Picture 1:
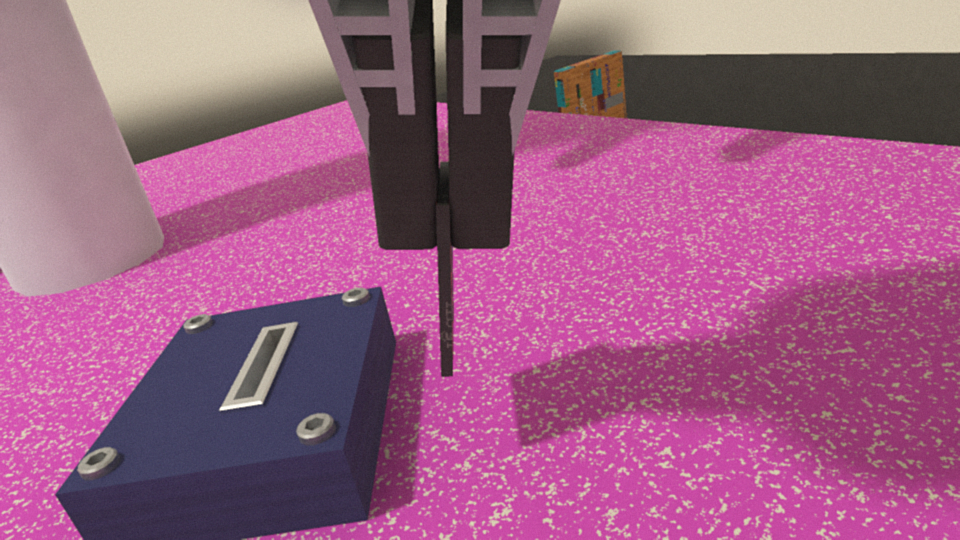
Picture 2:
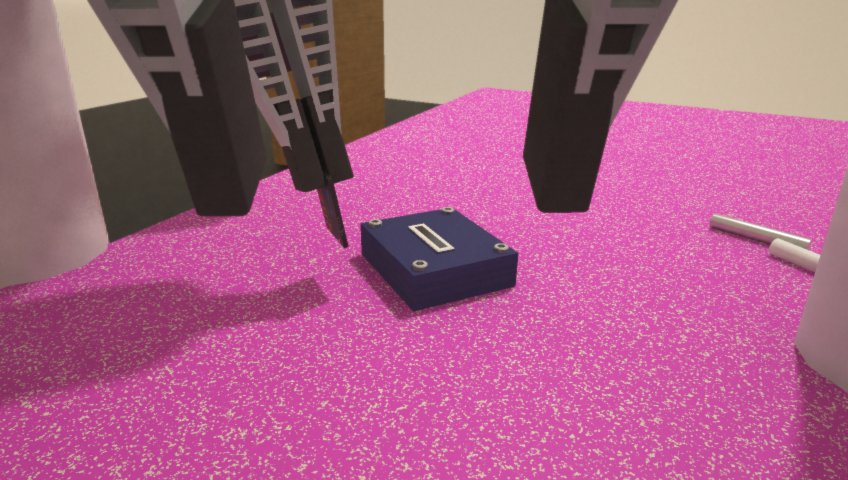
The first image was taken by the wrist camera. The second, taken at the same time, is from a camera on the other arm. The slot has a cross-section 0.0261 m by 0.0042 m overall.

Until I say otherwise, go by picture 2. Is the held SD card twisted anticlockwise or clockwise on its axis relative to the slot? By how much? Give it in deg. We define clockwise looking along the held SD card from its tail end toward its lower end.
0°
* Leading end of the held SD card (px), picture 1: [448, 341]

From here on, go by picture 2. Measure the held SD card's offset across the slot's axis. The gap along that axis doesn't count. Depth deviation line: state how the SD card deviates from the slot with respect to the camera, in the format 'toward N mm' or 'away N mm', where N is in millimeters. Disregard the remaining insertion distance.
toward 6.4 mm

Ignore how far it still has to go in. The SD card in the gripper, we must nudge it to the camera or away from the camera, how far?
Away from the camera, 6.4 mm.
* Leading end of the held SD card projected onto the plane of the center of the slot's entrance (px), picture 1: [451, 355]
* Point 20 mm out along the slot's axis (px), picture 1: [229, 277]
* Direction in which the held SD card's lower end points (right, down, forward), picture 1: [0.00, 0.90, 0.44]
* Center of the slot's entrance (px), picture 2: [430, 236]
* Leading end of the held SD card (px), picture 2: [337, 237]
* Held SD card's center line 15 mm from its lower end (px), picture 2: [329, 206]

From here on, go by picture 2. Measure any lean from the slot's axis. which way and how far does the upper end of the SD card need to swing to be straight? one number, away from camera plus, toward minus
+4°
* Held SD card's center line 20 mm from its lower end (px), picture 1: [445, 245]
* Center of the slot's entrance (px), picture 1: [261, 360]
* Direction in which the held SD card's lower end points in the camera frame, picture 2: [0.14, 0.86, 0.49]
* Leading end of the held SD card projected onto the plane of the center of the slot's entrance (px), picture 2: [337, 243]

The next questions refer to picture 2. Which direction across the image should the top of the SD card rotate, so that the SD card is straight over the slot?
Right

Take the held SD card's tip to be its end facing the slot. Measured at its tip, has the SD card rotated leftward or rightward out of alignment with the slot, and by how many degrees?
Rightward, 9°
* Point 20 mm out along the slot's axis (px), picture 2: [431, 195]

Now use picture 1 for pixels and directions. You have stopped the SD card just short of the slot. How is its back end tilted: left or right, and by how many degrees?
Right, 10°

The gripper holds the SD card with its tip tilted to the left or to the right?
The tip is tilted to the left.
